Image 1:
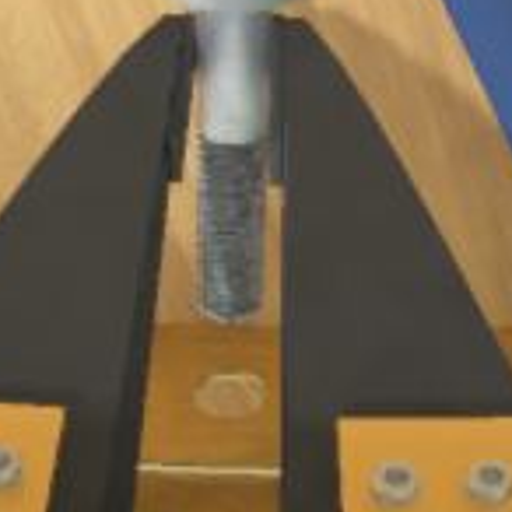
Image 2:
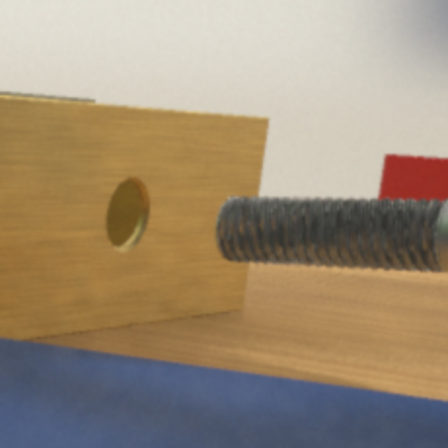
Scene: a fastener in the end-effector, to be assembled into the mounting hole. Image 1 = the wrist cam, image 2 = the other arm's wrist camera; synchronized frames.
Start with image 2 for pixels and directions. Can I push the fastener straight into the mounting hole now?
No. Tilt the fastener's back end 6° toward the bottom of the picture, pivoting on its leading end. Then slide it straight in.
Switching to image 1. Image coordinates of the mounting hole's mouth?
[228, 393]
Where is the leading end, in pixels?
[229, 300]
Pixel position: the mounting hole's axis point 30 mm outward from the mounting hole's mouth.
[230, 260]
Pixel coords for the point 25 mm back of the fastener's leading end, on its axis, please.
[231, 187]
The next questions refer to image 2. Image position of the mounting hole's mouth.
[128, 214]
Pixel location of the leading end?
[230, 229]
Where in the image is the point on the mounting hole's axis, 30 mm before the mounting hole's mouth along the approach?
[274, 237]
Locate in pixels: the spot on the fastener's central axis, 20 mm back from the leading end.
[340, 232]
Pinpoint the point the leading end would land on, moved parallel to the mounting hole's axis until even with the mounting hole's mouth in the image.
[128, 213]
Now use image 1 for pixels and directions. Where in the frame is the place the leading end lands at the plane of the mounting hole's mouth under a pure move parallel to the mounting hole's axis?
[228, 394]
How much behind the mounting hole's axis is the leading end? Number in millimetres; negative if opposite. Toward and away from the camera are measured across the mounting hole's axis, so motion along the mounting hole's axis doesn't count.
-0.2
